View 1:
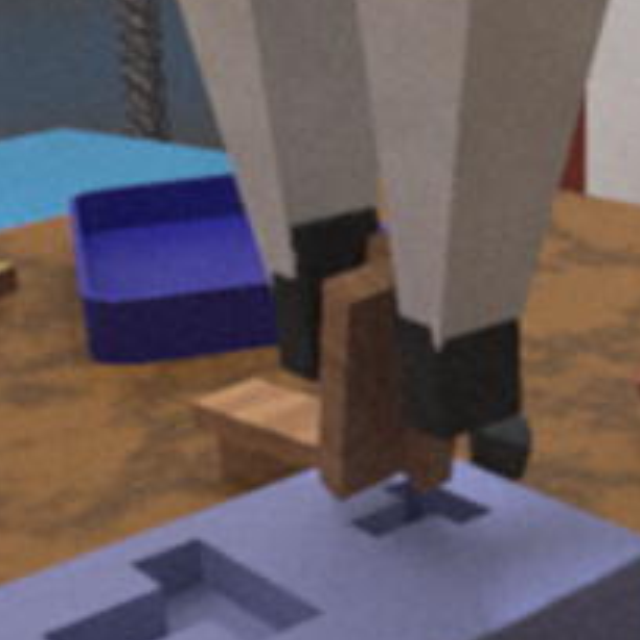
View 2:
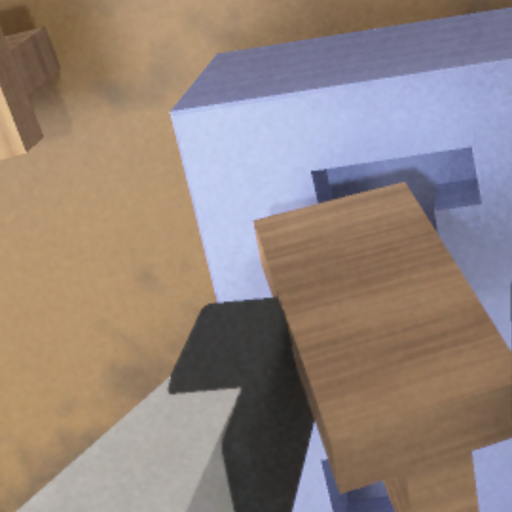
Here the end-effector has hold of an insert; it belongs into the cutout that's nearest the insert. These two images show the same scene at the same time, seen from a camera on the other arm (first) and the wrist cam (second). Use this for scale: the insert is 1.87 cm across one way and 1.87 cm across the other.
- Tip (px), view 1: (374, 469)
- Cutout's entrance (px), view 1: (408, 511)
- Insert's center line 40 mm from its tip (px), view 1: (387, 278)
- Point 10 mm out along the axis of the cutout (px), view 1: (406, 456)
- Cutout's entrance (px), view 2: (405, 233)
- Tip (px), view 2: (340, 266)
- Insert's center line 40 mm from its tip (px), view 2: (439, 481)
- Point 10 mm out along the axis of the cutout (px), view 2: (399, 269)
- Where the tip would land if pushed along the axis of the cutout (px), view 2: (346, 247)
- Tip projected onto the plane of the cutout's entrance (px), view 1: (375, 498)
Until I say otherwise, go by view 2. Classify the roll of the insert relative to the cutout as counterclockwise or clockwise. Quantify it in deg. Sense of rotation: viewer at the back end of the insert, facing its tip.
Clockwise, 3 degrees
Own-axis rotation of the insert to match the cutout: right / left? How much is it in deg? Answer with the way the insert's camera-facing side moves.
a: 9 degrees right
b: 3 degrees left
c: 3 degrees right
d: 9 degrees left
b
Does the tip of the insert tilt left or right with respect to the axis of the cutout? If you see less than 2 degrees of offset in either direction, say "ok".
Left
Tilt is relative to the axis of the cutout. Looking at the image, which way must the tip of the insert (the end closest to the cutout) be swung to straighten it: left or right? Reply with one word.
right
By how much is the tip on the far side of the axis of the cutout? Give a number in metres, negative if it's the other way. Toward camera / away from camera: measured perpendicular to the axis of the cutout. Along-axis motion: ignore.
0.004
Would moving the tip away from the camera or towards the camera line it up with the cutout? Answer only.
Towards
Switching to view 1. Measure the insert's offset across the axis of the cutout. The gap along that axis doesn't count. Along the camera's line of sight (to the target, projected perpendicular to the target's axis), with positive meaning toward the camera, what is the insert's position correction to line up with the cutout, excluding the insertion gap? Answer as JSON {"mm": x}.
{"mm": 6}
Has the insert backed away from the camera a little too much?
Yes
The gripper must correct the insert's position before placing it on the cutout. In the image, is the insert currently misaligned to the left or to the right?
To the left
